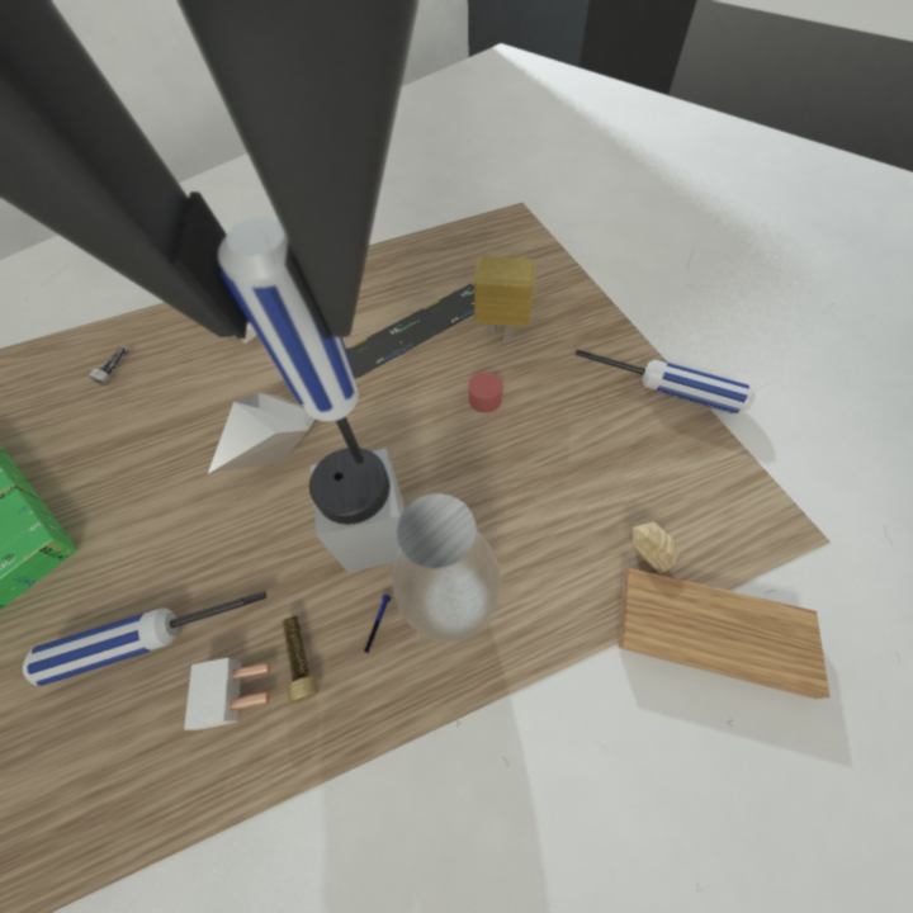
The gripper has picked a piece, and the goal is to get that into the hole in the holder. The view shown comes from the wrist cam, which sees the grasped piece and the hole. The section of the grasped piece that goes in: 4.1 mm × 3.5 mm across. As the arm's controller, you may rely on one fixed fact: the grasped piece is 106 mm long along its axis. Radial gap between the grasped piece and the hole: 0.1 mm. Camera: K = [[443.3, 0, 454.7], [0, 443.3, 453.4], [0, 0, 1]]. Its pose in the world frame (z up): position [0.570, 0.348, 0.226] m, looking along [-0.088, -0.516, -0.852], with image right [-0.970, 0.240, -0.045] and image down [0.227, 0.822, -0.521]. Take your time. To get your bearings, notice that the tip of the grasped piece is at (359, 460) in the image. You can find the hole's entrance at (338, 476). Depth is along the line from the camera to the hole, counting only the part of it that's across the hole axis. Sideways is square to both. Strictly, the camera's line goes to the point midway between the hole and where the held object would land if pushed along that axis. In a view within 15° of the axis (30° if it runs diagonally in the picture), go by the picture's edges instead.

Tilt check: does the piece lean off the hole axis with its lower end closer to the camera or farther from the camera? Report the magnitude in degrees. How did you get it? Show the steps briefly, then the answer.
Lower end at (359, 460)
50 mm back along its center line: (328, 393)
If it were straight, that would be at (324, 380)
The difference has a component of 13.2 px closer to the camera
At about 2.37 px/mm, that's 13.2 / 2.37 = 5.6 mm
Its top leans asin(5.6 / 50) = 6° that way, so its lower end points farther from the camera
Final answer: Farther, 6°

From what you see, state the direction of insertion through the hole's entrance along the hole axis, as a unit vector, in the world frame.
[0.00, 0.00, -1.00]

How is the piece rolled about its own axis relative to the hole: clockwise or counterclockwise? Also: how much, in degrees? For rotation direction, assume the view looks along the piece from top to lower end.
Hard to tell from this view: somewhere between 31° clockwise and 6° counterclockwise. I'd look again from closer, or from another side.

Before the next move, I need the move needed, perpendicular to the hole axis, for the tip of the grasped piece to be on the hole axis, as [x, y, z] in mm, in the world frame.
[11.0, 1.1, 0.0]
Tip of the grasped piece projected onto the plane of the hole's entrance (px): (363, 468)
